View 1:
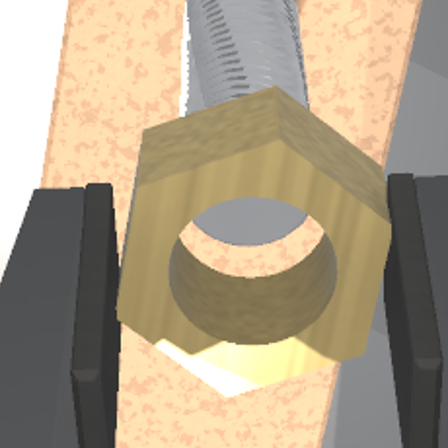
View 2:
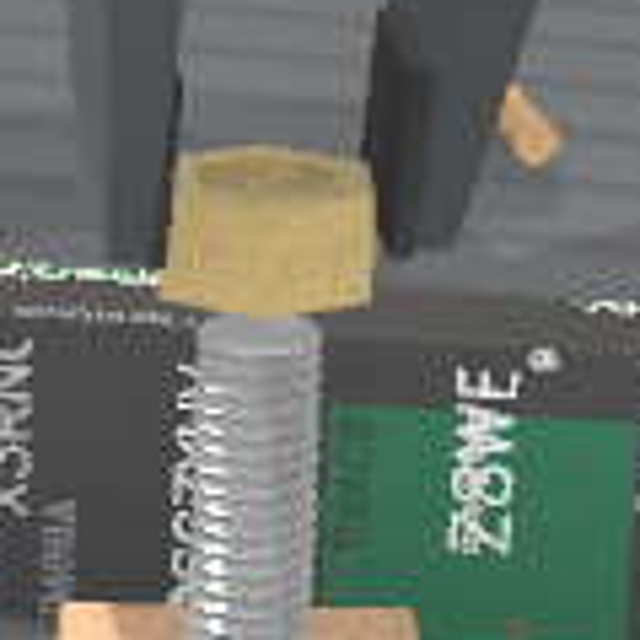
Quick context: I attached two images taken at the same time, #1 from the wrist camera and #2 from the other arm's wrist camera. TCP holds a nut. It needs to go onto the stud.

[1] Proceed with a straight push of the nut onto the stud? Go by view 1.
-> Yes. It's lined up and straight, so push it straight on.
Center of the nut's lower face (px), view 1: x=250, y=208
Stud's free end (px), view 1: x=248, y=186
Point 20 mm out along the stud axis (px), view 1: x=253, y=314
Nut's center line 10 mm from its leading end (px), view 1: x=252, y=271
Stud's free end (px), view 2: x=259, y=328
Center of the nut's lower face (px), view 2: x=262, y=283
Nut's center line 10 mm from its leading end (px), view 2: x=265, y=178
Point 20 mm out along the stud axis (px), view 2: x=267, y=118
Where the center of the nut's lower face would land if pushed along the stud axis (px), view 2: x=260, y=327
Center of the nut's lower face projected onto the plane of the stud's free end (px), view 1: x=249, y=184
